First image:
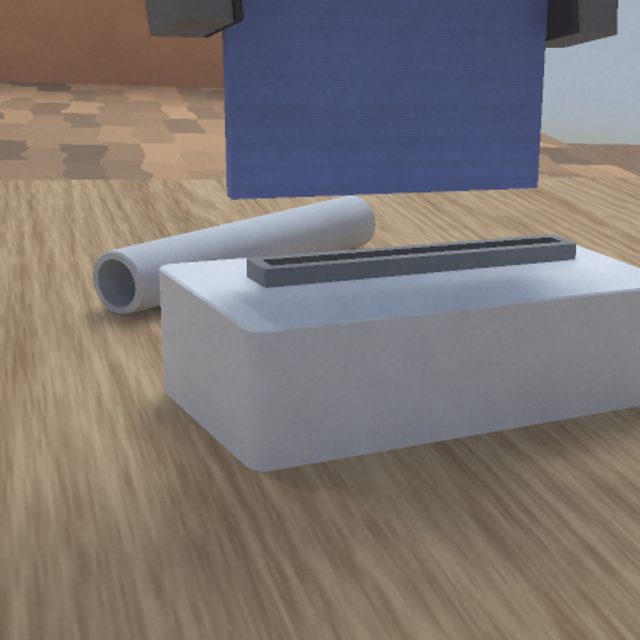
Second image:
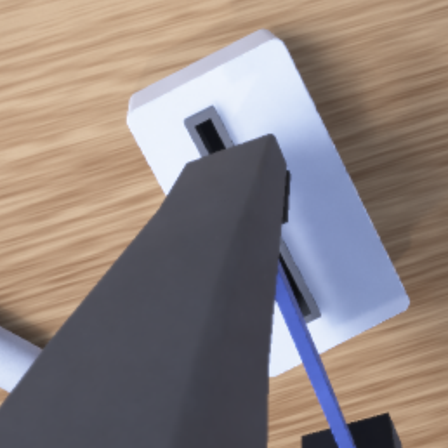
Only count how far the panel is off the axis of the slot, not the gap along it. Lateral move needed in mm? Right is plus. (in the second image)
-1 mm
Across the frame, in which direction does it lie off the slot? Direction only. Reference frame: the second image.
right
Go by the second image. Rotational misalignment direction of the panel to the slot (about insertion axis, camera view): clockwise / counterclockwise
clockwise
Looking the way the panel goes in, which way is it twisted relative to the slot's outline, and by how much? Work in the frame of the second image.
Clockwise, 4.3°
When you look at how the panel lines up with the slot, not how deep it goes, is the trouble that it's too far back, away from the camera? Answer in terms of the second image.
Yes
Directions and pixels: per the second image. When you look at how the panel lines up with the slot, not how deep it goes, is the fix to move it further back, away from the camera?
No
